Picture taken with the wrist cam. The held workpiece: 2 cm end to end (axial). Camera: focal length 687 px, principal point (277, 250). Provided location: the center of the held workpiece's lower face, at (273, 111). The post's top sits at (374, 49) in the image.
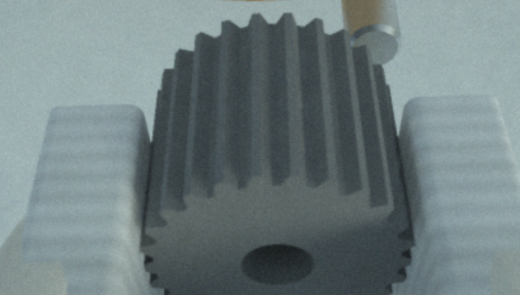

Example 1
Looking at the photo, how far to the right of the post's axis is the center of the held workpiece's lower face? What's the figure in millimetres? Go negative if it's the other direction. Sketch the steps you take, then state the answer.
Leading end at (273, 111), post at (374, 49)
Gap along the axis ≈ 8.9 mm
Pushed straight on, it lands at (272, 51)
Its miss has a component of 101.8 px to the left
Scale that way ≈ 8.94 px/mm
Offset = 101.8 / 8.94 = 11.4 mm
=> -11.4
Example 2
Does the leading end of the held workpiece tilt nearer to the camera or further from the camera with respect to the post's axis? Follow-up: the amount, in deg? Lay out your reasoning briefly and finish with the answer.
If it were straight, the held workpiece would be seen about 47° from end-on
It's seen about 44° from end-on
Its rear end leans 47 - 44 = 3° nearer to the camera, so its leading end points further from the camera
=> Further, 3 degrees
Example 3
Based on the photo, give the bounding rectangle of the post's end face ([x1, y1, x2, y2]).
[351, 31, 397, 66]
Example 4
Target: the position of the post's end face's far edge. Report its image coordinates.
(374, 66)
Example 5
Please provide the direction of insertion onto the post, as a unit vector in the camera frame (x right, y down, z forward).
[-0.02, -0.86, 0.52]
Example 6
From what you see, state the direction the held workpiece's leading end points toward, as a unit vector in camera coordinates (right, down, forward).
[-0.02, -0.82, 0.57]
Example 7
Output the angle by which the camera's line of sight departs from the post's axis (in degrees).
43 degrees
